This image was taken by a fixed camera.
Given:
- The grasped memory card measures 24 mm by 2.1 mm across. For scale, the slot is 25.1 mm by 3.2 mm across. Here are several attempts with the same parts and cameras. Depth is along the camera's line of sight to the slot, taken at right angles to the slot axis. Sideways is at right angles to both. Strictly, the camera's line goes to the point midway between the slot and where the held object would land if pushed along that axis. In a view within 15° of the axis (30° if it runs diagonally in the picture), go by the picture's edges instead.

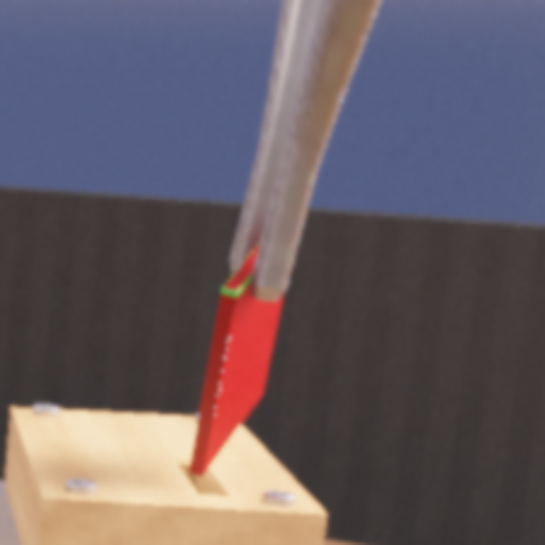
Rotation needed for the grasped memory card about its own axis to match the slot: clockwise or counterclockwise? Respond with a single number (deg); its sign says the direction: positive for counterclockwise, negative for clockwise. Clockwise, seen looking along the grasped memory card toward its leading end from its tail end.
+27
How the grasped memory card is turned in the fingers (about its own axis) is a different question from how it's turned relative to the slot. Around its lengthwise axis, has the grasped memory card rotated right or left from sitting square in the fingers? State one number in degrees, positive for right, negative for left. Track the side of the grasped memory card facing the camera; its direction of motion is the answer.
-27
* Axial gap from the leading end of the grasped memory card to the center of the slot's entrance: 7 mm

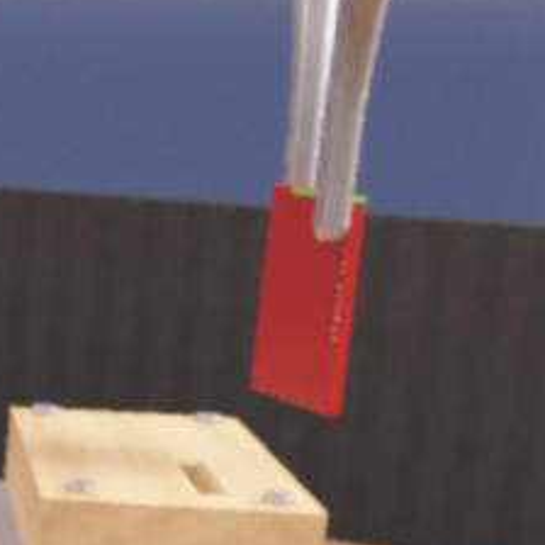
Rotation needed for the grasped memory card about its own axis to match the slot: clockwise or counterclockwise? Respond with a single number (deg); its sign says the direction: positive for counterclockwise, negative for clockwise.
-16
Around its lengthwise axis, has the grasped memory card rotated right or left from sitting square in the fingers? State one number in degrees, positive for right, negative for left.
+16
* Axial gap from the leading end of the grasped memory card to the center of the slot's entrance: 10 mm
